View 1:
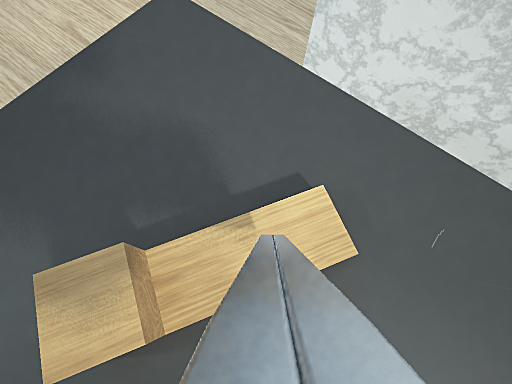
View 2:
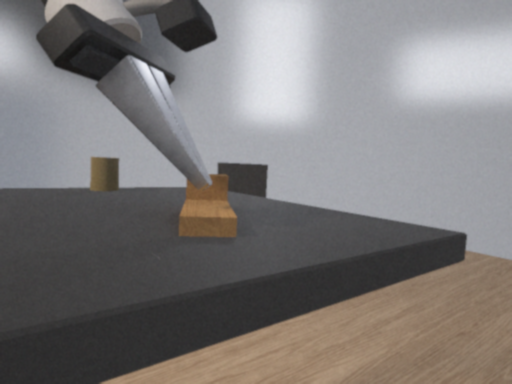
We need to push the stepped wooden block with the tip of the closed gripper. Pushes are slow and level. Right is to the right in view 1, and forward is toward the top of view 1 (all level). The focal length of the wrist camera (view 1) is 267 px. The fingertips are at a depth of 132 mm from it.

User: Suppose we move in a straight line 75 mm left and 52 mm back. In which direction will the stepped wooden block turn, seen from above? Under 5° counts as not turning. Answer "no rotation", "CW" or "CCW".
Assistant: CW
